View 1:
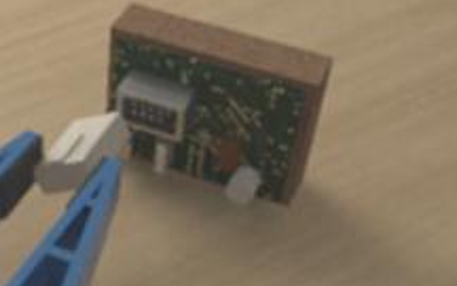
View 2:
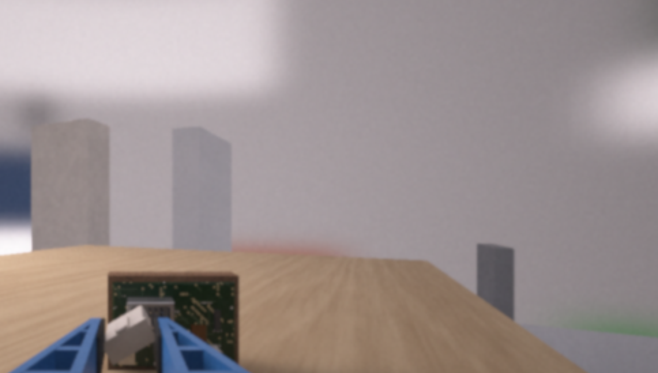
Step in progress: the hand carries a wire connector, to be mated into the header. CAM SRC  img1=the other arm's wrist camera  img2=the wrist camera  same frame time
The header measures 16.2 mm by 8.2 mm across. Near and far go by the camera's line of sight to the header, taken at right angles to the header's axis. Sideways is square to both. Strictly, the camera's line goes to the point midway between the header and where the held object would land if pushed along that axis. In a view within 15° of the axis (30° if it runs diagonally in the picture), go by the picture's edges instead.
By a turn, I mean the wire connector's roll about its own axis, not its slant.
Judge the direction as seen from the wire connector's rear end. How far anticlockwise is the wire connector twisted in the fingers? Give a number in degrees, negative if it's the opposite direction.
30
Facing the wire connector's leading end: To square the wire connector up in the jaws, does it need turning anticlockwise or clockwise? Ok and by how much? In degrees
30° anticlockwise
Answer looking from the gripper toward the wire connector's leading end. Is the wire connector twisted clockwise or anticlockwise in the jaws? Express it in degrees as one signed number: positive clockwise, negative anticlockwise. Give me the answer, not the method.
-30
